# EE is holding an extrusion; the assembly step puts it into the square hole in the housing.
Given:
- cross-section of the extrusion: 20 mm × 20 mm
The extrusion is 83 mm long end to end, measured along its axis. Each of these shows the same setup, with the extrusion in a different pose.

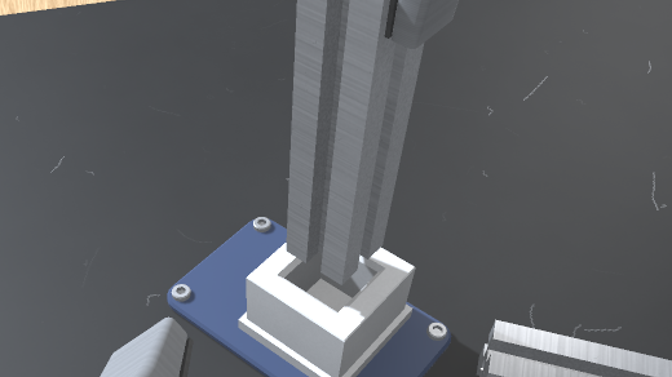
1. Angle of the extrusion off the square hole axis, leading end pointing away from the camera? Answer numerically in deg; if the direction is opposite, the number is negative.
0

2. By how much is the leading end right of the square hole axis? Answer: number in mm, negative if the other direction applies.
0.0
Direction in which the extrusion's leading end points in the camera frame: [-0.01, 0.59, 0.81]

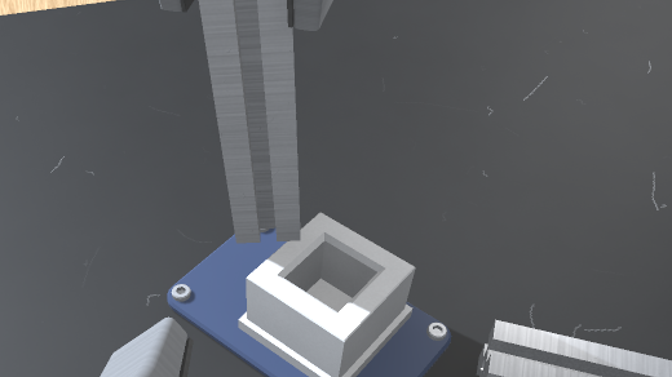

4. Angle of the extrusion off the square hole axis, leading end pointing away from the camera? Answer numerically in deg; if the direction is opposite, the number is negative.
3

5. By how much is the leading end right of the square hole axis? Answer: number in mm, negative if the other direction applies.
-20.6
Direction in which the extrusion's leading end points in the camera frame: [0.07, 0.55, 0.83]

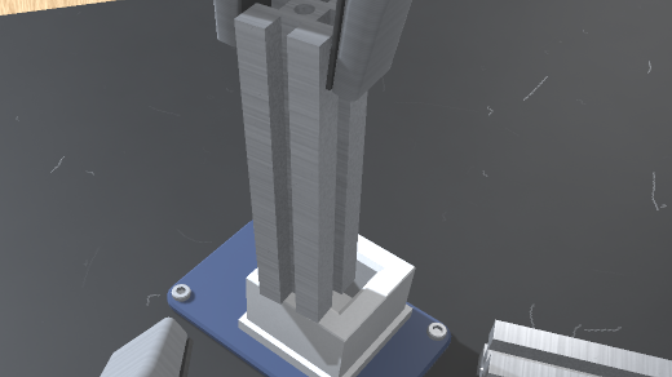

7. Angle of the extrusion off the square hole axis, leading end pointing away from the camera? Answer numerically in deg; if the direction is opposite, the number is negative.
-2

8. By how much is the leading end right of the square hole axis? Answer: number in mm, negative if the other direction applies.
-6.5
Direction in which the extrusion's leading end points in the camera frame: [0.06, 0.61, 0.79]

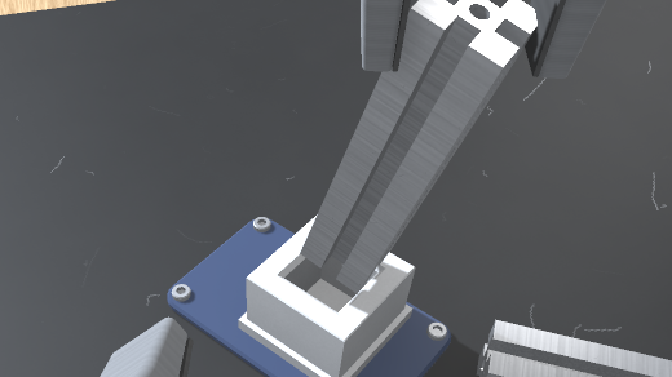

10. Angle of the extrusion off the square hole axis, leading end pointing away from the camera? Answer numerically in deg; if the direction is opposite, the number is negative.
7

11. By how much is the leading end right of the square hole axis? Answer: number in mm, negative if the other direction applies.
3.5
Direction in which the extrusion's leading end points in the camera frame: [-0.20, 0.44, 0.87]

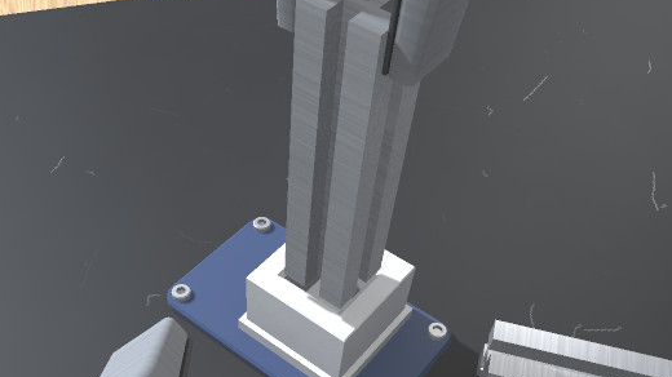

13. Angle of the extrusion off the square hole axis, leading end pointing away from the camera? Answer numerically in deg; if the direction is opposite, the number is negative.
0
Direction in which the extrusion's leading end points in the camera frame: [0.00, 0.58, 0.81]

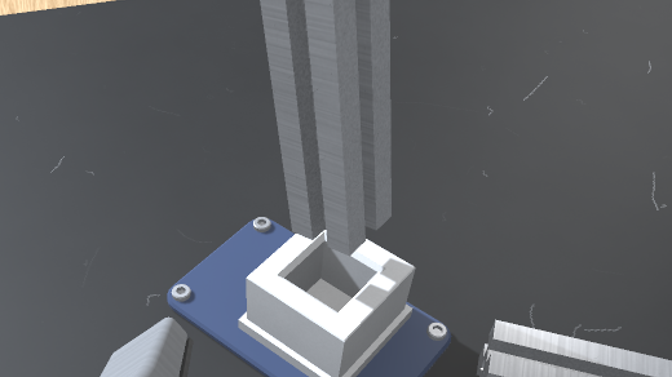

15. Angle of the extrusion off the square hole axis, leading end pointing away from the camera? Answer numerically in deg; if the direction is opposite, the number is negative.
-6

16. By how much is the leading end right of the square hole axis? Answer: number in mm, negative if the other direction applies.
1.2
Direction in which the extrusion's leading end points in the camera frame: [0.14, 0.68, 0.72]

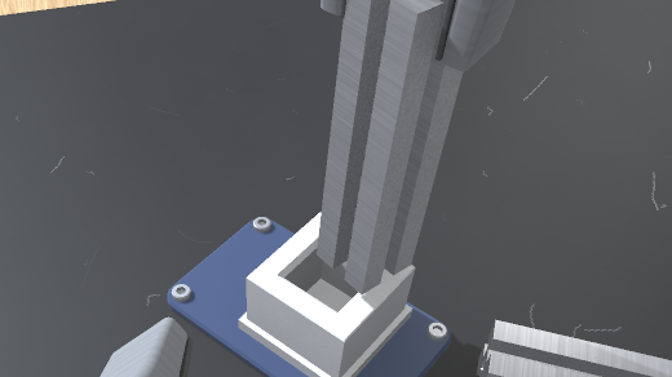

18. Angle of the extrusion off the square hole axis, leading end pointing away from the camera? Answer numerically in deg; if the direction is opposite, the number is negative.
-2

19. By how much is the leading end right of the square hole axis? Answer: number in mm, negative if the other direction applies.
8.9
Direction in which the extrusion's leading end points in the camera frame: [-0.02, 0.62, 0.79]

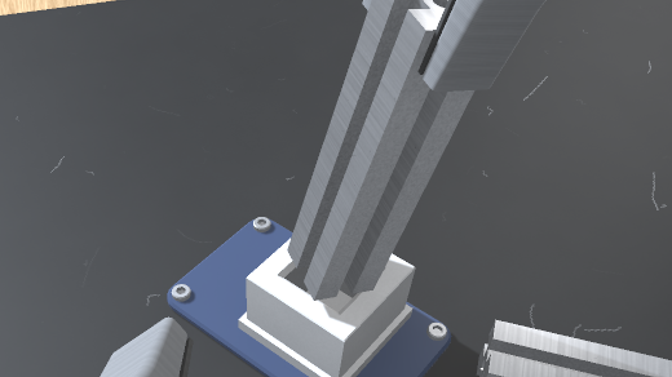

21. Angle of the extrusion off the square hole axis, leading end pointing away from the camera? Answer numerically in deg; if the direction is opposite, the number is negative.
-4

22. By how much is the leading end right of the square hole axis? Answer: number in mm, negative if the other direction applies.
-0.5
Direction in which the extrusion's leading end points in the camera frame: [-0.21, 0.60, 0.77]
